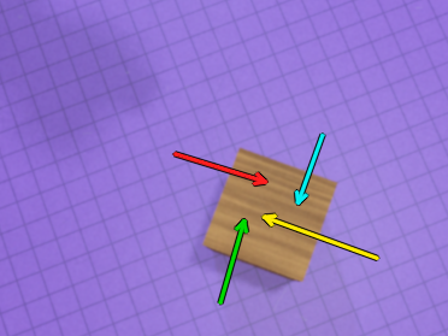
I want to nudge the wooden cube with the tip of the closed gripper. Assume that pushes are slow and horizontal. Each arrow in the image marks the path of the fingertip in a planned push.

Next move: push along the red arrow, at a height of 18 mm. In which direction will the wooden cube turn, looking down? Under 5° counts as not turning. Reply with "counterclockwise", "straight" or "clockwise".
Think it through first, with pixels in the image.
The push goes from (175, 154) to (265, 181).
In the image, it goes mostly right.
The center of mass is at (269, 220).
The push's line passes above the center of mass.
Pushing right, above the center of mass, turns it clockwise.
Answer: clockwise
